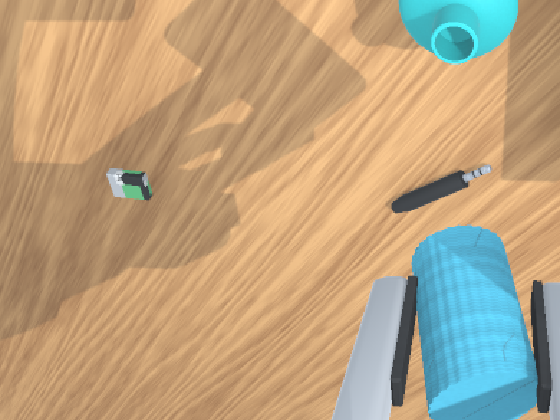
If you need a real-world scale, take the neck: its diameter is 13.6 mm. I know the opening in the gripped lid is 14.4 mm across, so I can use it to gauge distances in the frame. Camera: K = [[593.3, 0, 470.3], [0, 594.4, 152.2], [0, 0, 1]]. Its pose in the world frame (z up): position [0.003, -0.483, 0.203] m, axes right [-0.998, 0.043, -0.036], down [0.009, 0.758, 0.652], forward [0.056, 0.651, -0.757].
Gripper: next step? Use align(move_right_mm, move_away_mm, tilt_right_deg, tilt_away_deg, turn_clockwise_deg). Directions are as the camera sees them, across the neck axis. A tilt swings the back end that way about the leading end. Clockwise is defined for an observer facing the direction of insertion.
align(-5.3, -5.8, -11, 0, 0)
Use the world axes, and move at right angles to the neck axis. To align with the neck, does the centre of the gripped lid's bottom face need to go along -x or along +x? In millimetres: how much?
4.5 mm +x
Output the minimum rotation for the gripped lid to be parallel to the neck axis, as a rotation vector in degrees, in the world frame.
[1, 11, 0]
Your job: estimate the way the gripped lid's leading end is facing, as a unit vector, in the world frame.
[0.20, -0.02, -0.98]
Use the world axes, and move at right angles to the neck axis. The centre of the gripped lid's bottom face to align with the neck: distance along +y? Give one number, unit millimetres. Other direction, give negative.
-6.4
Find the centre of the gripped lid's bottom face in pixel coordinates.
[458, 257]
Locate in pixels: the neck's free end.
[454, 44]
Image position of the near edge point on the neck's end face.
[455, 22]
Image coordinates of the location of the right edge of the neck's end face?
[478, 46]
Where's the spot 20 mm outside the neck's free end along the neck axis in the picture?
[449, 84]
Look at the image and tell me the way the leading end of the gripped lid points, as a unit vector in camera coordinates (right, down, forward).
[-0.16, -0.65, 0.74]
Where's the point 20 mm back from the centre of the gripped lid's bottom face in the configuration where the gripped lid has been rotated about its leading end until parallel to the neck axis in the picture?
[452, 348]
